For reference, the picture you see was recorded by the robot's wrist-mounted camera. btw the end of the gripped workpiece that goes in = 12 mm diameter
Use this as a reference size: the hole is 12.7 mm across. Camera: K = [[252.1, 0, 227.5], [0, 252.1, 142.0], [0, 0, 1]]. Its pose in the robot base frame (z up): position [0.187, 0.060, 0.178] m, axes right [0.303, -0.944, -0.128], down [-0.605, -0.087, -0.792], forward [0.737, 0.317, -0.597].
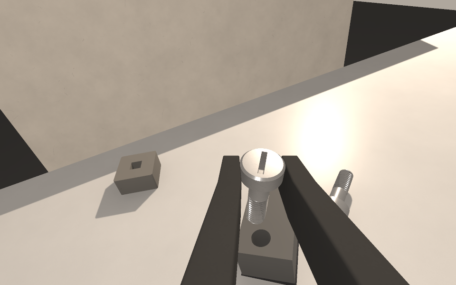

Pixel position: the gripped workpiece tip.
(255, 216)
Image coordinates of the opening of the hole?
(260, 237)
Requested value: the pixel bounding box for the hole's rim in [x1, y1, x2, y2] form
[251, 229, 270, 247]
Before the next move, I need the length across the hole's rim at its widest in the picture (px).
20 px
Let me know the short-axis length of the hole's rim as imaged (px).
17 px
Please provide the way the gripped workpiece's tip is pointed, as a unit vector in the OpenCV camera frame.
[0.00, 0.75, 0.66]
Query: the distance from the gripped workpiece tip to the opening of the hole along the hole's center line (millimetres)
16 mm
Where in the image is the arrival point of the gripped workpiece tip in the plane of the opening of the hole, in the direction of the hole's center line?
(259, 230)
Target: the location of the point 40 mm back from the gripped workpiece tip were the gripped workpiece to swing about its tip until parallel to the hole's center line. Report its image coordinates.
(244, 169)
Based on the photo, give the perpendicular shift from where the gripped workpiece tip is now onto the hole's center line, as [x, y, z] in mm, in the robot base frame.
[-4.8, -2.3, 0.2]
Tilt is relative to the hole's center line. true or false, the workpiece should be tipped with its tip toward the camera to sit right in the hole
true
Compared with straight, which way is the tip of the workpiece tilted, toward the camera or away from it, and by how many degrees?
Away from the camera, 7.1°
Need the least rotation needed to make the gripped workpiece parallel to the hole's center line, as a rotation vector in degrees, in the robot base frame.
[-13, 2, 0]
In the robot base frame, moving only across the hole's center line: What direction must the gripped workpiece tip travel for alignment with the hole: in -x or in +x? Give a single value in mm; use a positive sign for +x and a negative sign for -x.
-5
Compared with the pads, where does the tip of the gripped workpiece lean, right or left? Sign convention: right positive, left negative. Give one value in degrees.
0.0
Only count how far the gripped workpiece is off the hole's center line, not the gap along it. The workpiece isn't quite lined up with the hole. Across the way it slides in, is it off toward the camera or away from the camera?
away
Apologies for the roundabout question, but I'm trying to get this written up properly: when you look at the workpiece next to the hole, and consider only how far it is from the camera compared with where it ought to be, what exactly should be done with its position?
Move it closer to the camera
